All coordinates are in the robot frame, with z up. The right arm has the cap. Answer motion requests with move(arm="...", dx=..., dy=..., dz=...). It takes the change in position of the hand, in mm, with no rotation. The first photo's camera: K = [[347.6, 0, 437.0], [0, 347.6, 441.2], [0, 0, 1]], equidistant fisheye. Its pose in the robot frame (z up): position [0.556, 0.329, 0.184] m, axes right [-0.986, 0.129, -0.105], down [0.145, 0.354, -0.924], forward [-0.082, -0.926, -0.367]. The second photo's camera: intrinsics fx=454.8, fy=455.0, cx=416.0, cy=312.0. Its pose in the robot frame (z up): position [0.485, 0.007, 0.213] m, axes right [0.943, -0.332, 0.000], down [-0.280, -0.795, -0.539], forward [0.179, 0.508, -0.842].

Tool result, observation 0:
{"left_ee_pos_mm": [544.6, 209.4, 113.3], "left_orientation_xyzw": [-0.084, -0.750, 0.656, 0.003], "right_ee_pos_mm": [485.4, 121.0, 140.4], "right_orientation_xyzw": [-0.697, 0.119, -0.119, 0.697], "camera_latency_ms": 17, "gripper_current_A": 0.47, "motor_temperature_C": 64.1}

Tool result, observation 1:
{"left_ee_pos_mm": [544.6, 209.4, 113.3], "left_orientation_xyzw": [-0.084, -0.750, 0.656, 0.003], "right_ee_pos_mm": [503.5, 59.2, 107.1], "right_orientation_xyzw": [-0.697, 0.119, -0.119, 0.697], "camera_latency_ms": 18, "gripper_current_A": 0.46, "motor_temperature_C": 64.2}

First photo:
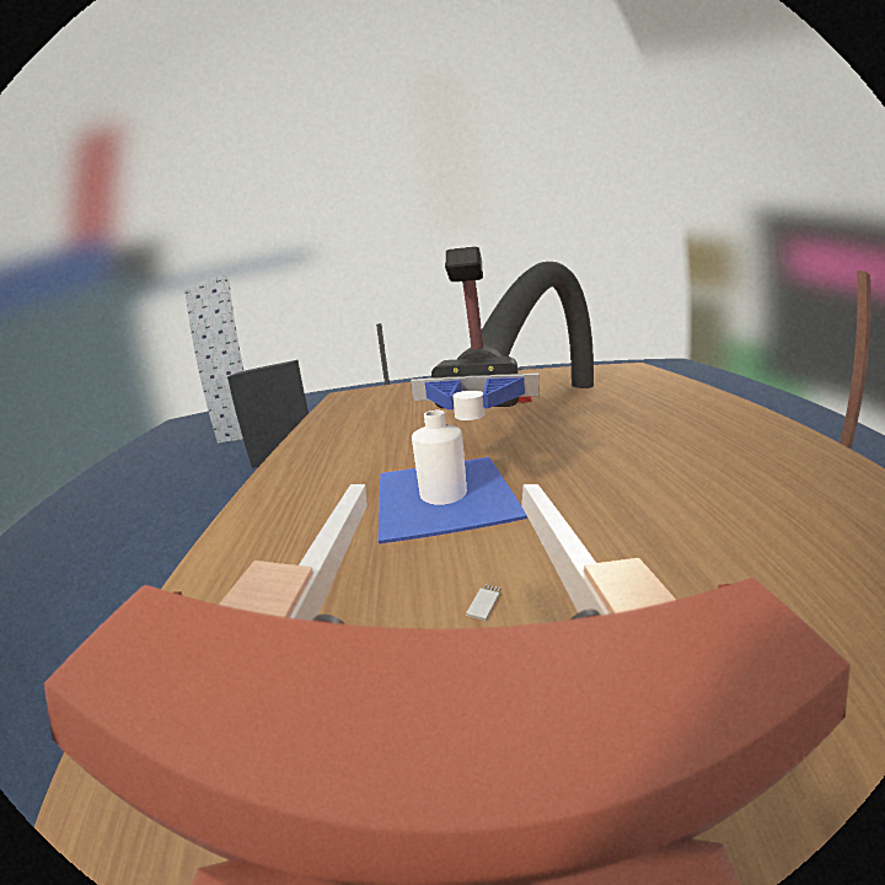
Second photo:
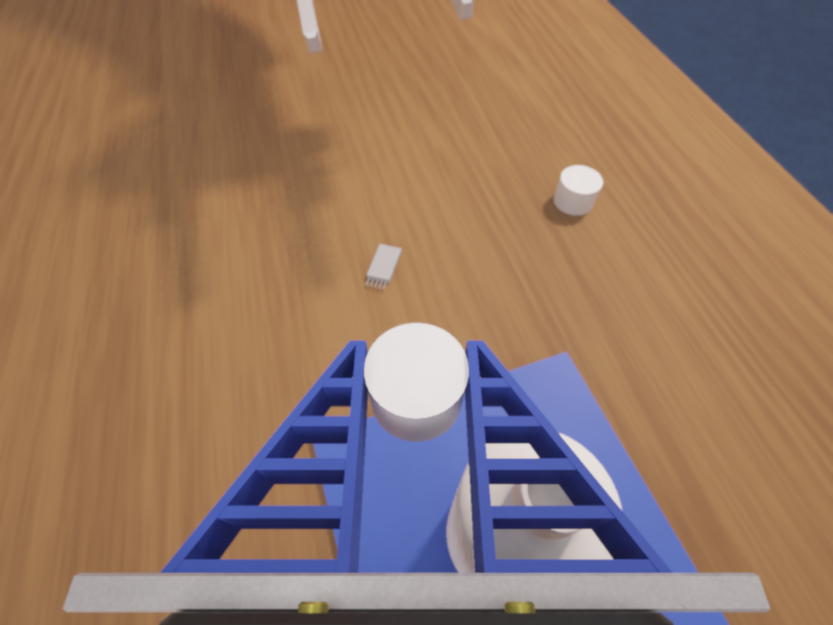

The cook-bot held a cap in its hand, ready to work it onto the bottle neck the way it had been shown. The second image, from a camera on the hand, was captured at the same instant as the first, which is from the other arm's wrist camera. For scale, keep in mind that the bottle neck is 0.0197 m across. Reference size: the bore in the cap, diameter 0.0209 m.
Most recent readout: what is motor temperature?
64.2 C
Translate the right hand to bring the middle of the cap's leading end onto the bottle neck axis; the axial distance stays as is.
move(arm="right", dx=26.6, dy=-35.2, dz=0.0)
